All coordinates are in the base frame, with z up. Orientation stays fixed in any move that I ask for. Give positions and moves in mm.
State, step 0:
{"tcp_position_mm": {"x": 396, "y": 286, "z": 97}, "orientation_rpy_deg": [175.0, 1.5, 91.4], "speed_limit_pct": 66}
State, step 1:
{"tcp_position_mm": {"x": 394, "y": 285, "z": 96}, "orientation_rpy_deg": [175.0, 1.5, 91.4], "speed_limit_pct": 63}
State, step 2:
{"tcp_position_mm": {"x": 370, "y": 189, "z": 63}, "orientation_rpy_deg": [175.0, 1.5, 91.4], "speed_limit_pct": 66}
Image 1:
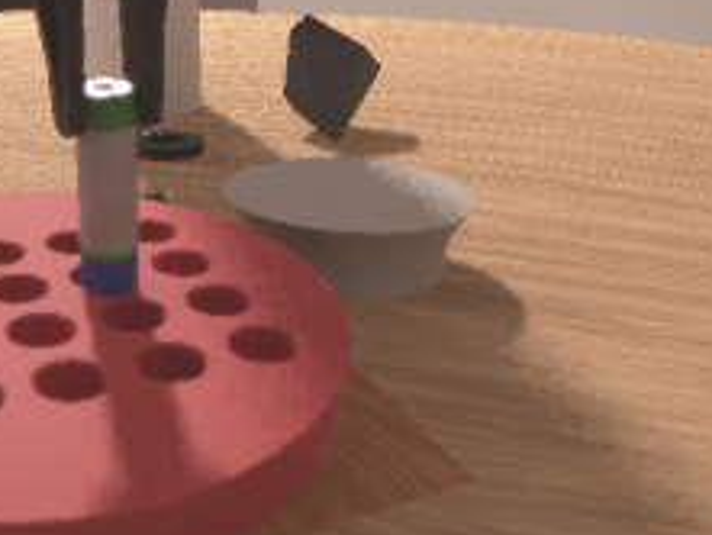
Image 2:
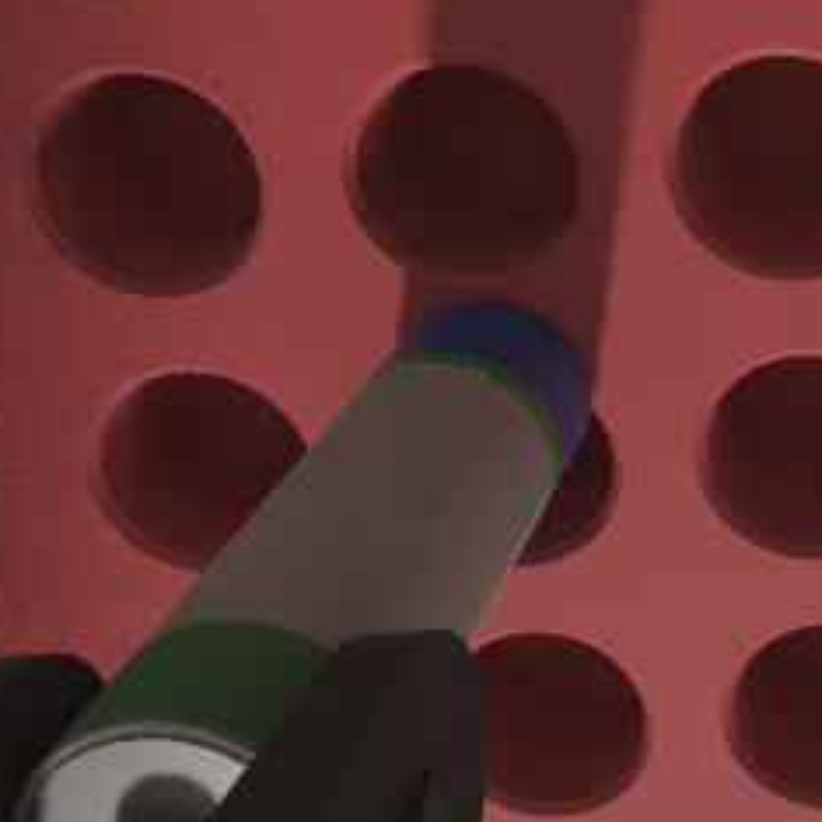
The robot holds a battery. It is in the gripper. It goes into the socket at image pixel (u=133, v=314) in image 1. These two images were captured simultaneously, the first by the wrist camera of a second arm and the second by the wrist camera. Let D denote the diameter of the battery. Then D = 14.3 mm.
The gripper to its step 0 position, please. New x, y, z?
{"x": 396, "y": 286, "z": 97}
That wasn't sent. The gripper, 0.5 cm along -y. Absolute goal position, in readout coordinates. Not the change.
{"x": 370, "y": 184, "z": 63}
